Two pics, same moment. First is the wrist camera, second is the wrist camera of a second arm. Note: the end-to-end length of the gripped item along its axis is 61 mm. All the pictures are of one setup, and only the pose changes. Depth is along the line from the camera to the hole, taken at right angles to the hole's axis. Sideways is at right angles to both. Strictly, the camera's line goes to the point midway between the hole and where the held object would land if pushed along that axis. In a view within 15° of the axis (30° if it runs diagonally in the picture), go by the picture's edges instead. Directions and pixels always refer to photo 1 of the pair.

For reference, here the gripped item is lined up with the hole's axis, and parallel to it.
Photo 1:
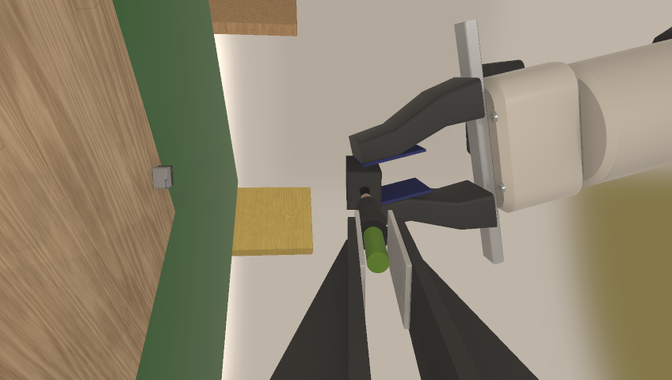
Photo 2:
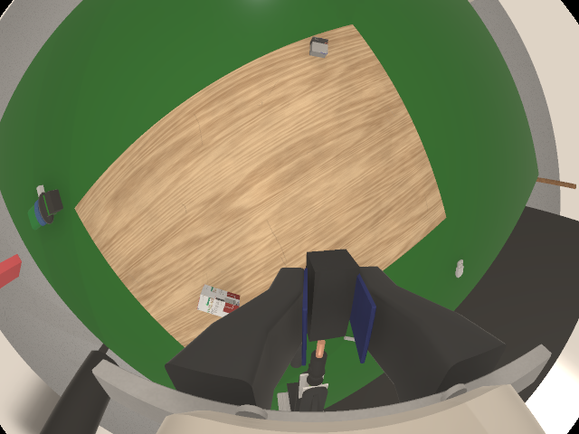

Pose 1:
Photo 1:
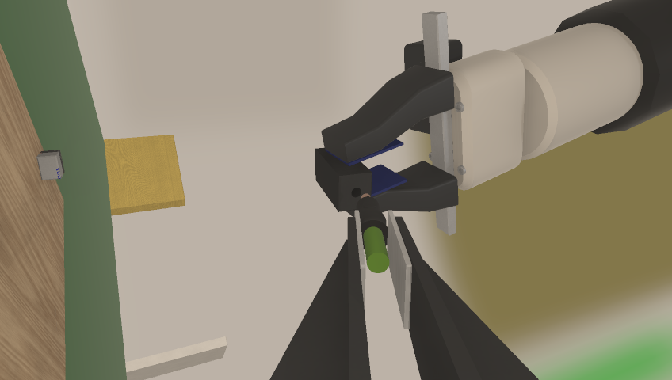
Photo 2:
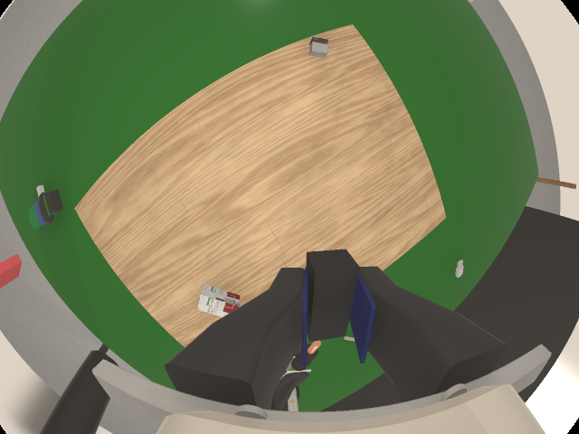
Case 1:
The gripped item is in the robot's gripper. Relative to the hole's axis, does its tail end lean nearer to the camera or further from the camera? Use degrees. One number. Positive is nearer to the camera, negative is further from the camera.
+18
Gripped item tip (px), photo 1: [365, 198]
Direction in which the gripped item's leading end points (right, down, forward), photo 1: [0.01, -0.27, 0.96]

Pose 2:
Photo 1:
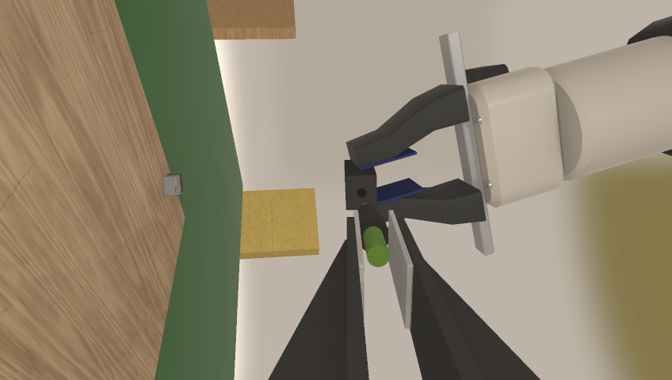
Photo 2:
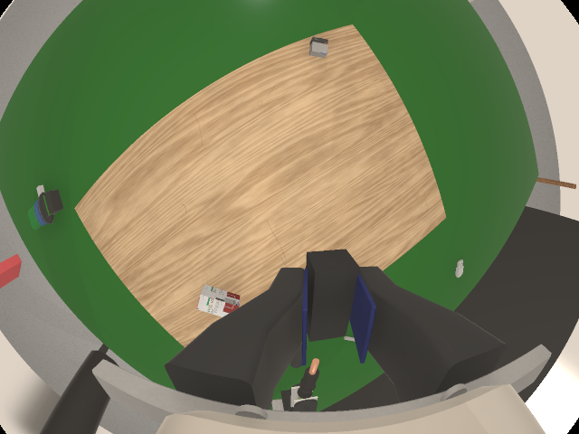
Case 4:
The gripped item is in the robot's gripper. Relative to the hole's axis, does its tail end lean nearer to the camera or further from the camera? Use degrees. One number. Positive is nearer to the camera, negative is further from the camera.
+6
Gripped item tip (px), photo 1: [365, 207]
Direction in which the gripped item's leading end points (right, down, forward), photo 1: [0.01, -0.17, 0.99]

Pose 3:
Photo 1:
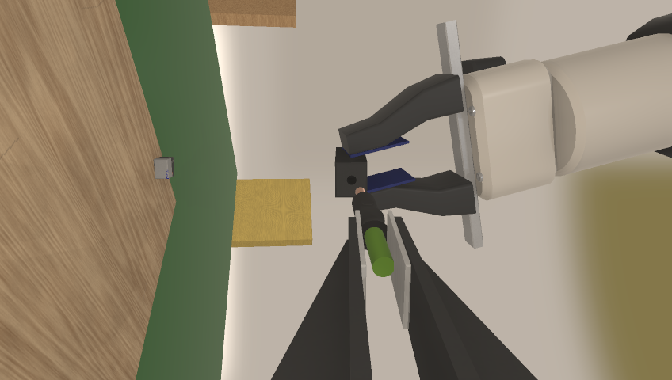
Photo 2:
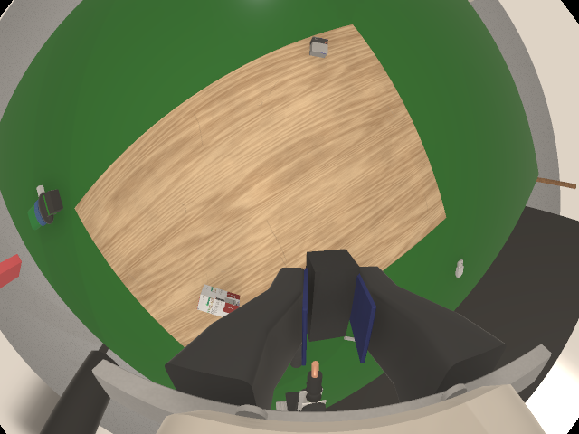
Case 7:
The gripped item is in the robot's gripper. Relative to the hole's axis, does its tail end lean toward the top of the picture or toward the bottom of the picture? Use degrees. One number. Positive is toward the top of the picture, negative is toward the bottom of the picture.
-3
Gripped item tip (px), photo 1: [359, 191]
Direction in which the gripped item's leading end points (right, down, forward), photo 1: [-0.05, -0.33, 0.94]

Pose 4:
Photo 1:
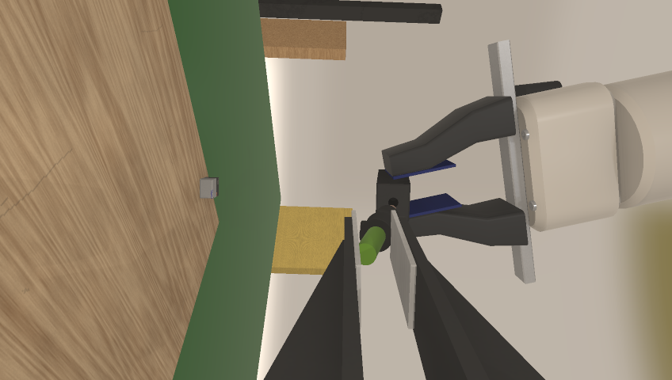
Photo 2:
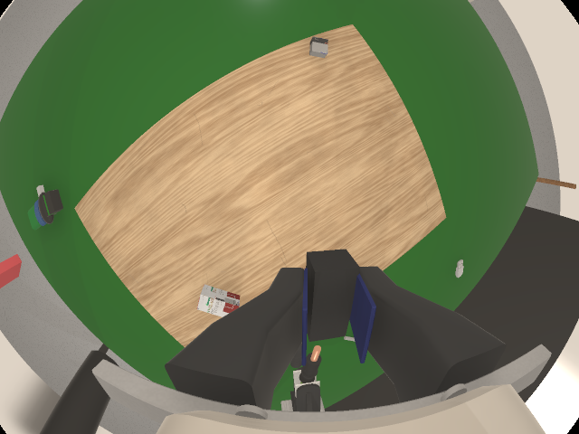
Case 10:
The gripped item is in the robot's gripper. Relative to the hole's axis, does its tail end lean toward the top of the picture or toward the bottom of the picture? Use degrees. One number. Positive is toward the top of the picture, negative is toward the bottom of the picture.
+3
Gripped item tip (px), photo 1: [391, 209]
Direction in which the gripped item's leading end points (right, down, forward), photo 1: [0.24, -0.15, 0.96]

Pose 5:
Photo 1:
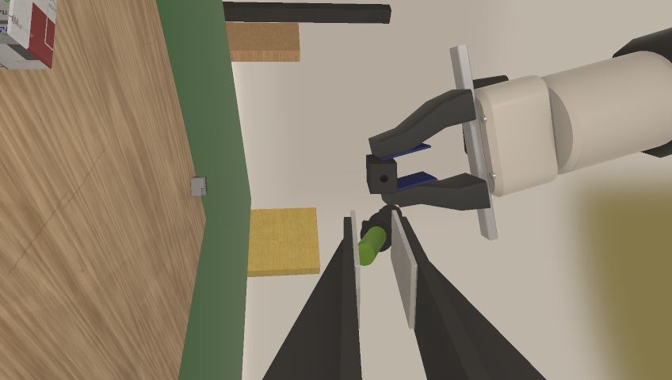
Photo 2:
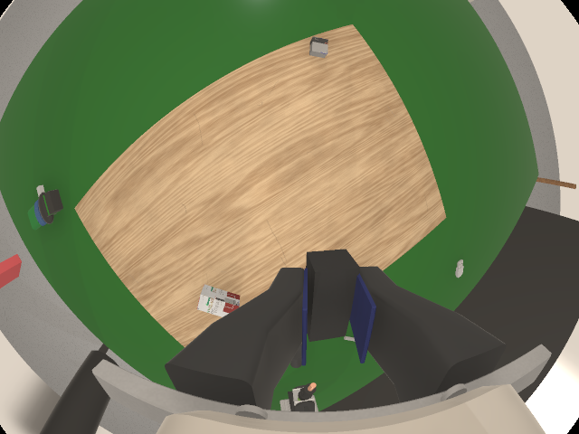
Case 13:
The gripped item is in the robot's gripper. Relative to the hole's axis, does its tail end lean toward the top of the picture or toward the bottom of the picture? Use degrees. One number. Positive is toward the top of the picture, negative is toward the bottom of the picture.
+3
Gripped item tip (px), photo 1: [395, 209]
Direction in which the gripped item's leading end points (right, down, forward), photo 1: [0.27, -0.16, 0.95]
